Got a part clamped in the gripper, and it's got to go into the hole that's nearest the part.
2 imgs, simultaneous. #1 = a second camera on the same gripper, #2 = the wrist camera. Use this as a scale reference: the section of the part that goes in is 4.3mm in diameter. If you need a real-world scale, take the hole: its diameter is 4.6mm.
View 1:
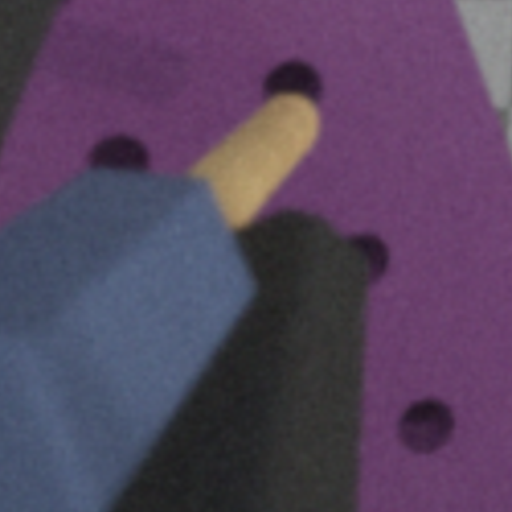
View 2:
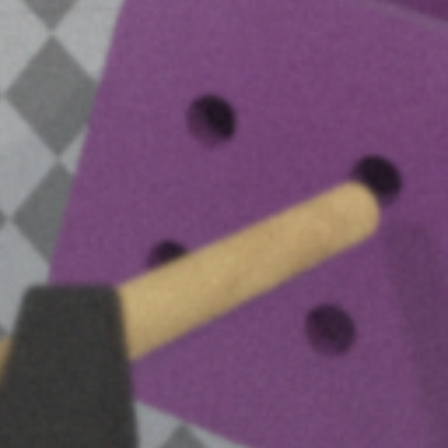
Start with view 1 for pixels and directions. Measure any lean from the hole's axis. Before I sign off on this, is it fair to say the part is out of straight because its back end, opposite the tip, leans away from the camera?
No
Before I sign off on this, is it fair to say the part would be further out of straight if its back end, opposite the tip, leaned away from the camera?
No
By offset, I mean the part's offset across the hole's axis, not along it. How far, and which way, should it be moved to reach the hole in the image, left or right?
0.6 mm right
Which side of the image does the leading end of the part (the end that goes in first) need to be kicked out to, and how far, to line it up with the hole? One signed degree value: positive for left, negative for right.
9°
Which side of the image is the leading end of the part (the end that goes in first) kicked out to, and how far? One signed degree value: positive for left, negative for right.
-9°
